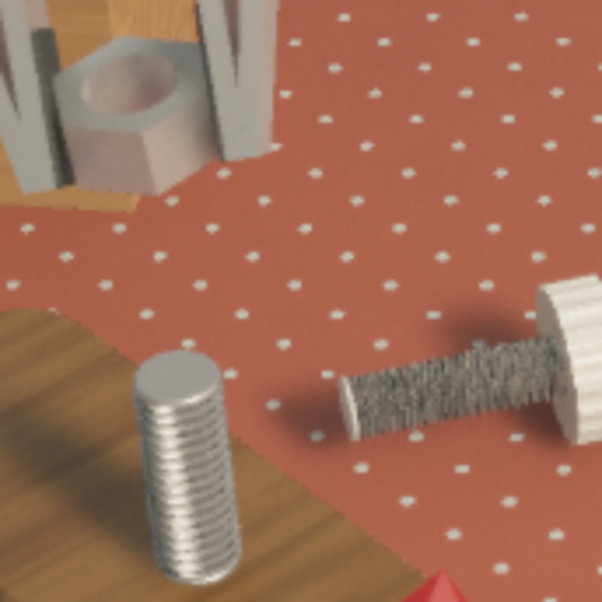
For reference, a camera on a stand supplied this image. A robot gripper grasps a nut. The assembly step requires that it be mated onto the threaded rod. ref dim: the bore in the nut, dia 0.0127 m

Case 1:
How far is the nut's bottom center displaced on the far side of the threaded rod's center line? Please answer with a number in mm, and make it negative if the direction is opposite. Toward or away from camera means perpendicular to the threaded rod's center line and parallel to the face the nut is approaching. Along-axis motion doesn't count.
0.6

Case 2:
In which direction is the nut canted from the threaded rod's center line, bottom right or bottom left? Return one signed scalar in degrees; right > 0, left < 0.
6

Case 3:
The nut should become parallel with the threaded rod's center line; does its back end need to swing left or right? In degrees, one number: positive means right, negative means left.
6

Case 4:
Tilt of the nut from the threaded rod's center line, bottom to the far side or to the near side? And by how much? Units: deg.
1 deg to the far side

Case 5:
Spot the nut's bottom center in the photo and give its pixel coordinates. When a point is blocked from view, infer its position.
[146, 147]

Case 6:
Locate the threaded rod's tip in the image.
[176, 375]

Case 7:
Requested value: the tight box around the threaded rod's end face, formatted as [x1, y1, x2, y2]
[133, 349, 220, 402]

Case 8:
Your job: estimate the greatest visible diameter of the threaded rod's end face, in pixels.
87

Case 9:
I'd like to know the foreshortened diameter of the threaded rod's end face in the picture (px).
53

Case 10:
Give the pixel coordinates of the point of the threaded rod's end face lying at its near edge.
[179, 402]

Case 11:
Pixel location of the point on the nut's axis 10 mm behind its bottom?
[131, 85]

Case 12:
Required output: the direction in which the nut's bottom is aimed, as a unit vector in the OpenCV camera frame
[0.19, 0.84, 0.51]

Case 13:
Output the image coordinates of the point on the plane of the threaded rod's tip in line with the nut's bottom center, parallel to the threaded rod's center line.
[173, 373]

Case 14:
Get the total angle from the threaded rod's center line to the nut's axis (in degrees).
6
